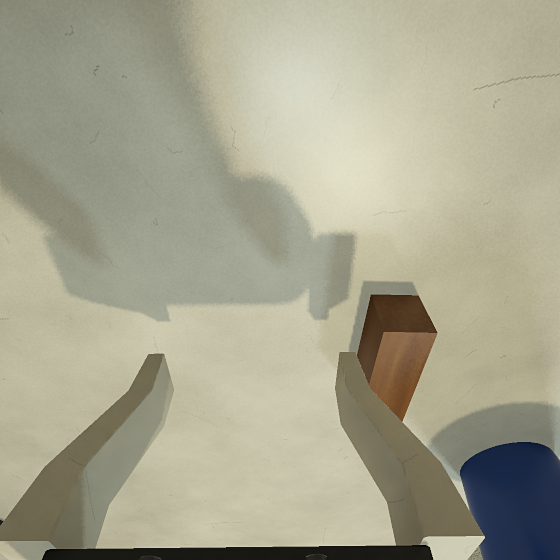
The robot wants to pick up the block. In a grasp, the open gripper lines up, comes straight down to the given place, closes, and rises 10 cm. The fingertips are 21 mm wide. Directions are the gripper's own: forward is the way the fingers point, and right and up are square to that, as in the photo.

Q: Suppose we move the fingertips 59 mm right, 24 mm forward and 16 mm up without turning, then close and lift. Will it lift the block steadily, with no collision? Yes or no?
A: Yes

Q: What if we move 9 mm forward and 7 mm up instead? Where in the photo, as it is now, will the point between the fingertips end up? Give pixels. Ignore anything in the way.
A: [253, 341]

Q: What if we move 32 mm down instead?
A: [257, 422]

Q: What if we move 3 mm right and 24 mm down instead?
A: [264, 410]

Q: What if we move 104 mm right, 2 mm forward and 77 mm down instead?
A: [469, 469]
